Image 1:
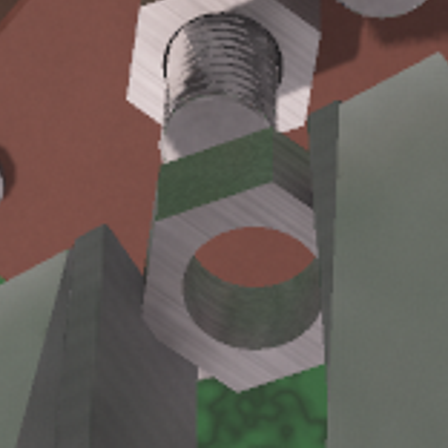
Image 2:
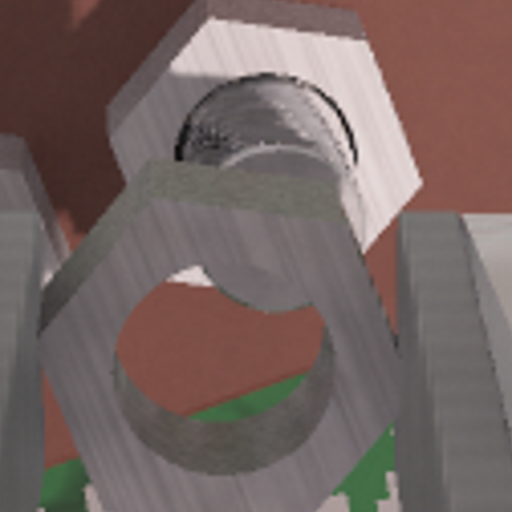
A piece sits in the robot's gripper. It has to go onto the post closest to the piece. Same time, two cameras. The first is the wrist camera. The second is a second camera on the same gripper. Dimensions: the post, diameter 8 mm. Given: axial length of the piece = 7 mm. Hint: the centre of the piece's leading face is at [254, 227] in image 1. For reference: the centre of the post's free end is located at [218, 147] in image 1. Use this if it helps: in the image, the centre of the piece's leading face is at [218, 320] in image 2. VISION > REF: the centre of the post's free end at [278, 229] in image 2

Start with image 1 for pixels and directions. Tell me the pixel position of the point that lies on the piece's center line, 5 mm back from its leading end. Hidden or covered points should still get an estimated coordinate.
[254, 272]

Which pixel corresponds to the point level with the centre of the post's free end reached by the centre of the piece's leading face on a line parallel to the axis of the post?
[257, 126]

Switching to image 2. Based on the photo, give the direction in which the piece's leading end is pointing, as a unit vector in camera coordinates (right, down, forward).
[-0.04, -0.21, 0.98]

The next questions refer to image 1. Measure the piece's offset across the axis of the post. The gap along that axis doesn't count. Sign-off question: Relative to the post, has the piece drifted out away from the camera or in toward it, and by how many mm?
In toward the camera, 2 mm

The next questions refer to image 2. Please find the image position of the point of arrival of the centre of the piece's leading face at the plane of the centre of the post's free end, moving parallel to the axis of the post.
[207, 232]

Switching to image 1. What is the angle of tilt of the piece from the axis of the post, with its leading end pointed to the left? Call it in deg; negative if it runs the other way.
0.6

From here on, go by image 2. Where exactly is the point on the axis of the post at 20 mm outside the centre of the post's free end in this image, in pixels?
[306, 372]

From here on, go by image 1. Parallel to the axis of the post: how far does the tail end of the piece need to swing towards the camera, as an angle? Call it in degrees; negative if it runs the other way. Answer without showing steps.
0.9

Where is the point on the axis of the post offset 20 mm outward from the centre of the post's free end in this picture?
[208, 313]
